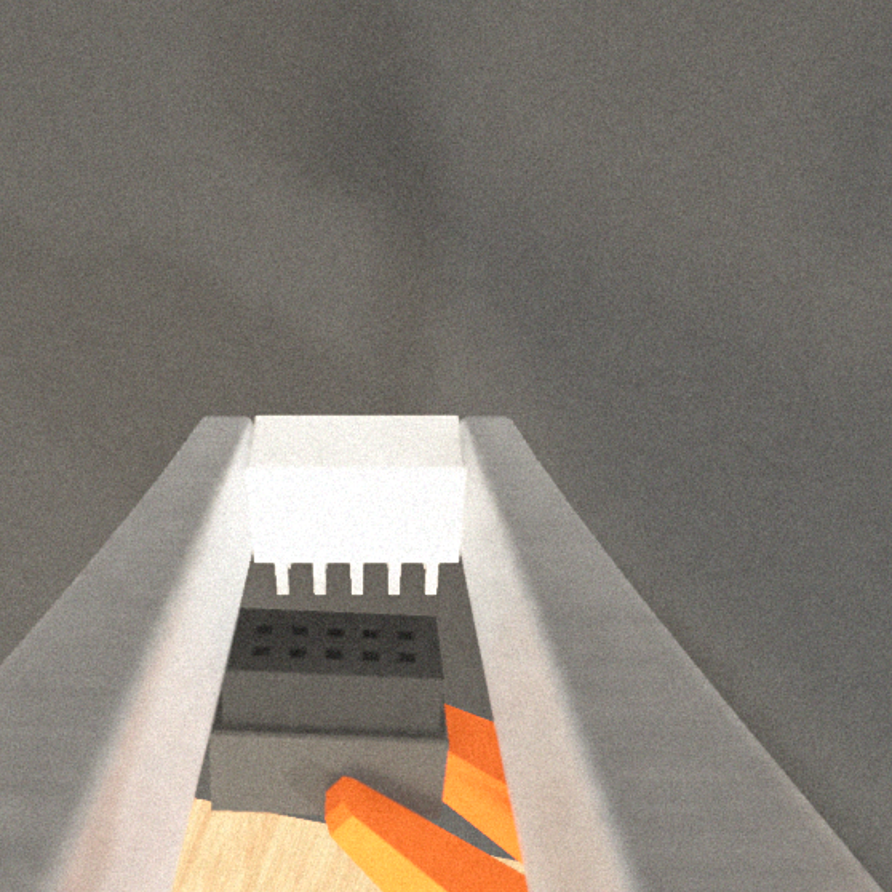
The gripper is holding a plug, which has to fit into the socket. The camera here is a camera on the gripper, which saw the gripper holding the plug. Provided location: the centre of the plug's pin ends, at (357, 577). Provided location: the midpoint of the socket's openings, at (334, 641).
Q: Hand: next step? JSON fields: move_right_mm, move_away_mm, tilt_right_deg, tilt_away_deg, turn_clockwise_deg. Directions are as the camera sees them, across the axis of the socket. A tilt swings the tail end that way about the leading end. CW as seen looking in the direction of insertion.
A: {"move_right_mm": -2.6, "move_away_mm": -2.9, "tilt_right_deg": 3, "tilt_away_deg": 13, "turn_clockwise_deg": 0}
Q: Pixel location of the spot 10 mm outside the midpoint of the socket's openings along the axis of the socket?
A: (338, 581)
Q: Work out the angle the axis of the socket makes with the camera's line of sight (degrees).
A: 54
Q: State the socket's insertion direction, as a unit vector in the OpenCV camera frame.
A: [-0.06, 0.92, 0.40]
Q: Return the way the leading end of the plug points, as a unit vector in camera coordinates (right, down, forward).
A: [0.00, 0.80, 0.60]
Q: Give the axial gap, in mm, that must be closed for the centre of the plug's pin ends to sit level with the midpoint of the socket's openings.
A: 9.1 mm
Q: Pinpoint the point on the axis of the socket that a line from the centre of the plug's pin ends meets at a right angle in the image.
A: (337, 587)
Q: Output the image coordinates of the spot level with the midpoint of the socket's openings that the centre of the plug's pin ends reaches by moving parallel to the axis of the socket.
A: (353, 630)
